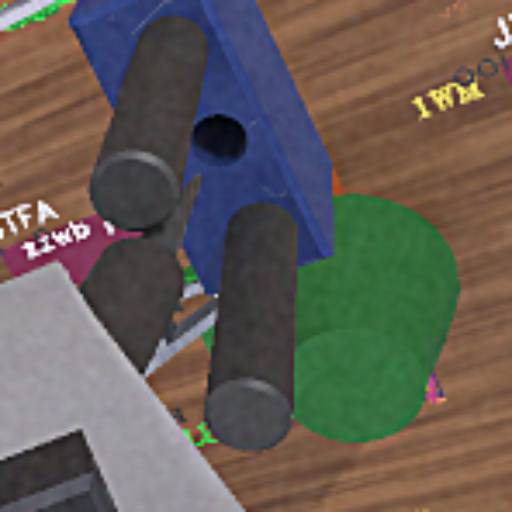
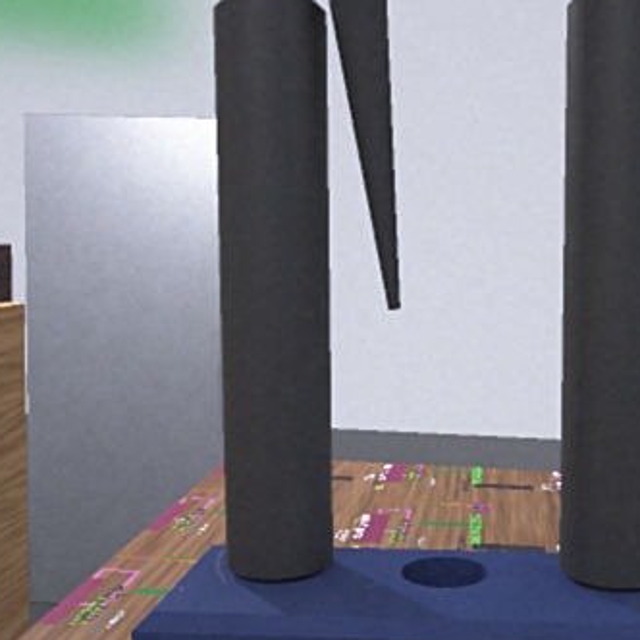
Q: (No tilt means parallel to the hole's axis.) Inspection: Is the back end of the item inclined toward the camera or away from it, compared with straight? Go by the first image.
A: The back end is inclined 2.4° toward the camera.
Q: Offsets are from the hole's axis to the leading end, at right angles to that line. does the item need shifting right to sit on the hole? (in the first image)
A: yes
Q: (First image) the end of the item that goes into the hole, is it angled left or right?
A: right
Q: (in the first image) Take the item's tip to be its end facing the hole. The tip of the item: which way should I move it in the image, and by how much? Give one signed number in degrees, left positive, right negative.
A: 7.3°
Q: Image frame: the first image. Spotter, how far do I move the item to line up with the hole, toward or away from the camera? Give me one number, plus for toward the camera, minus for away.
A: -6.2 mm
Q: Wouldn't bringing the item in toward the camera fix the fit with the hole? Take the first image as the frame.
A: No
